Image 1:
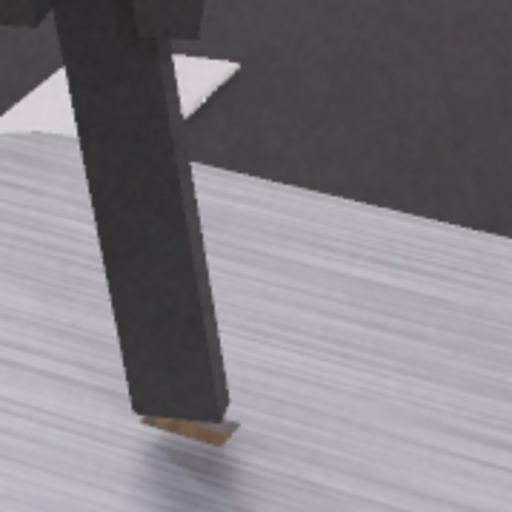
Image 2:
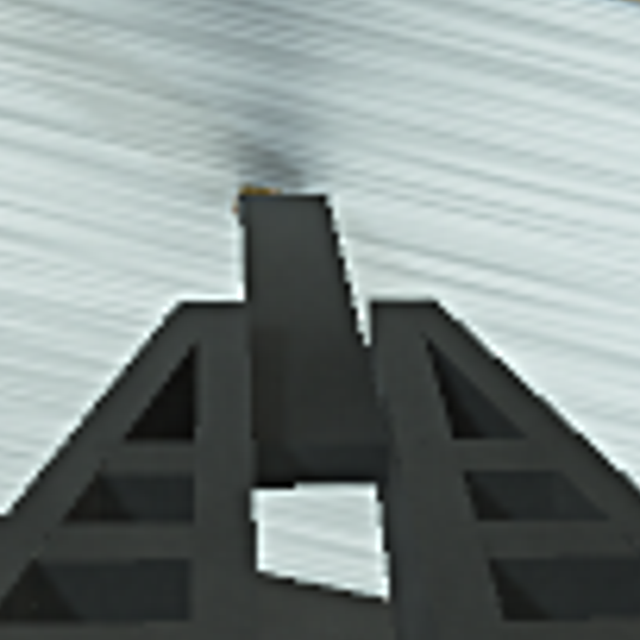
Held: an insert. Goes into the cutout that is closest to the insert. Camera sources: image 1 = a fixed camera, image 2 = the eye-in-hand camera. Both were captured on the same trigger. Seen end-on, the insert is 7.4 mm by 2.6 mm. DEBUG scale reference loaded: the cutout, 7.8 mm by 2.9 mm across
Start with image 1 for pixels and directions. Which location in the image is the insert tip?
[181, 407]
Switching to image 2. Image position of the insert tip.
[283, 209]
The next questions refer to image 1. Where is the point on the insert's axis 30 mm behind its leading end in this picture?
[128, 114]
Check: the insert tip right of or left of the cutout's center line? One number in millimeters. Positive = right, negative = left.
0
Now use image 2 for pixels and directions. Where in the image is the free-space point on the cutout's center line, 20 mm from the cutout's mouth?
[294, 297]
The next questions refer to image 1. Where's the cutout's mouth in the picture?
[189, 423]
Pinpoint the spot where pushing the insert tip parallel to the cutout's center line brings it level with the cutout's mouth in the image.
[185, 429]
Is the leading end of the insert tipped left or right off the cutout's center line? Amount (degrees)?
right, 1.2°
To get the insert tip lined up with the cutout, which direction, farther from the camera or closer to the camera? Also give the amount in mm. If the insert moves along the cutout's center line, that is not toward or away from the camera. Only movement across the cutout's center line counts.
farther, 1 mm
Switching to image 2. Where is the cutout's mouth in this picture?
[281, 210]
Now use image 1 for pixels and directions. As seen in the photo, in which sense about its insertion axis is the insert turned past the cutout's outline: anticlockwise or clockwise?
anticlockwise
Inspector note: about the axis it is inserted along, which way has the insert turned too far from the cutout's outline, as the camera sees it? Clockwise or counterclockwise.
counterclockwise
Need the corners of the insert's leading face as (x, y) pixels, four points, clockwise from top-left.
[143, 392], [230, 401], [221, 424], [133, 414]
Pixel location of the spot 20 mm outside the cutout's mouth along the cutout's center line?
[158, 222]
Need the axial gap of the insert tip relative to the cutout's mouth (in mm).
2 mm
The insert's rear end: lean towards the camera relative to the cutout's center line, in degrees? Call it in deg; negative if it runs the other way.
5.1
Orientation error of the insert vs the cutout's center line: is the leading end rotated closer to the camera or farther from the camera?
farther
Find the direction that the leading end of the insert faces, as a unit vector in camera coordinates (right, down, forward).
[0.10, 0.77, 0.63]
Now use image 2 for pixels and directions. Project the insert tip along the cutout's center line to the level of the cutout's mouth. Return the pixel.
[282, 200]
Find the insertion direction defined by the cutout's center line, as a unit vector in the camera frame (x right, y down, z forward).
[-0.01, -0.24, 0.97]
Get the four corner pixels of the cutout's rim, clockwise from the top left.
[241, 184], [329, 204], [320, 235], [233, 216]
